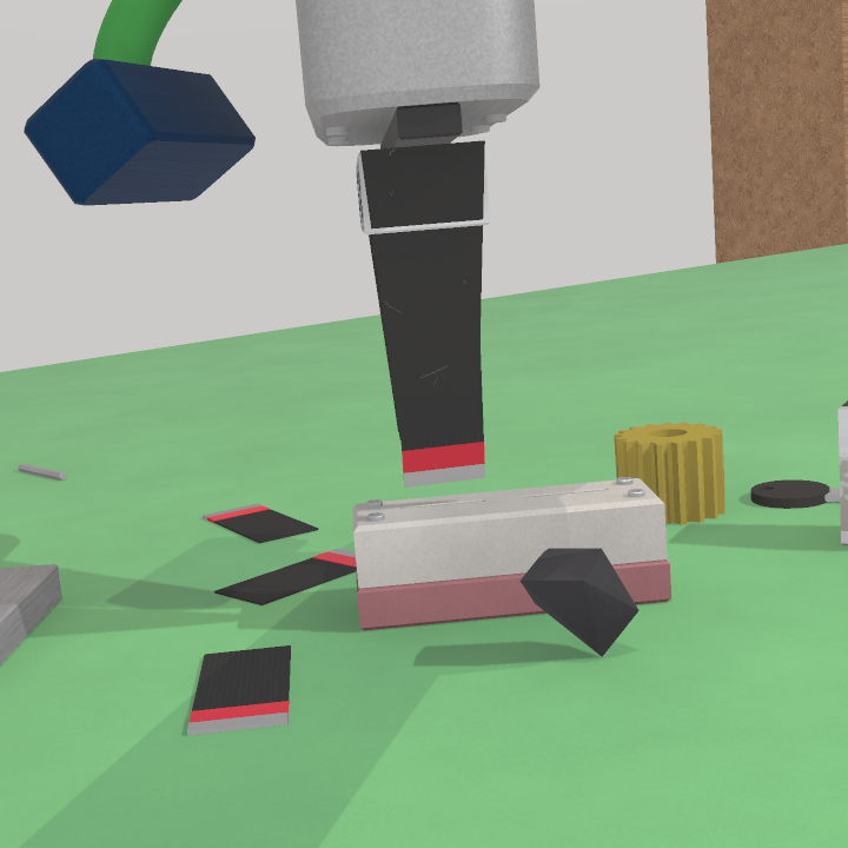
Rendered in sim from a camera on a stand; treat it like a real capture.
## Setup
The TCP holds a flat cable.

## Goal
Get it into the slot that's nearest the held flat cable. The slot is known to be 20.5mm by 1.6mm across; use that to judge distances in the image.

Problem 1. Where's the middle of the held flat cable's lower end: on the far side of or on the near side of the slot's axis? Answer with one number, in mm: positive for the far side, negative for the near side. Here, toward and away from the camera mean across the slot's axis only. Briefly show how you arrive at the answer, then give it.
Tip at (444,481), slot at (442,504)
Gap along the axis ≈ 5.8 mm
Pushed straight in, it lands at (446,504)
Its miss has a component of 1.1 px to the near side
Scale that way ≈ 1.0 px/mm
Offset = 1.1 / 1.0 = 1.1 mm
So: -1.1
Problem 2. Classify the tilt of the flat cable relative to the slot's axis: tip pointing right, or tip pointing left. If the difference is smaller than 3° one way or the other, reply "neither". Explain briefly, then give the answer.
Tip at (444,481)
10 mm back along its center line: (442,445)
If it were straight, that would be at (441,441)
The difference has a component of 0.9 px right
At about 4.16 px/mm, that's 0.9 / 4.16 = 0.2 mm
Its back end leans asin(0.2 / 10) = 1° that way, so its tip points left
So: neither
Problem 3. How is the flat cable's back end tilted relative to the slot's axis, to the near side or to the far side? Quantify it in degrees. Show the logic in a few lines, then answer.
Tip at (444,481)
10 mm back along its center line: (442,445)
If it were straight, that would be at (441,441)
The difference has a component of 2.4 px to the near side
At about 0.83 px/mm, that's 2.4 / 0.83 = 2.9 mm
Its back end leans asin(2.9 / 10) = 17° that way, so its tip points to the far side
So: near side, 17°
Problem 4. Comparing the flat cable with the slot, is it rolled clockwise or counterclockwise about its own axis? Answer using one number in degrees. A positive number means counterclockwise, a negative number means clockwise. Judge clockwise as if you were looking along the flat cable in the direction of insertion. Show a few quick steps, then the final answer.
Across its tip, its midline runs from (404,486) to (485,476)
Matched to the slot, that would run from (404,485) to (485,478)
So it's rolled about 4° counterclockwise
So: 4
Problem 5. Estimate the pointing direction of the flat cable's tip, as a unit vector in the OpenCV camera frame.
[0.05, 0.88, 0.47]
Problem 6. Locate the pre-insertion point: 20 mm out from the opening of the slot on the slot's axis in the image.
(435,424)
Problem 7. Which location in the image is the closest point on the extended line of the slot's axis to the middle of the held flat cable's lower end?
(440,481)
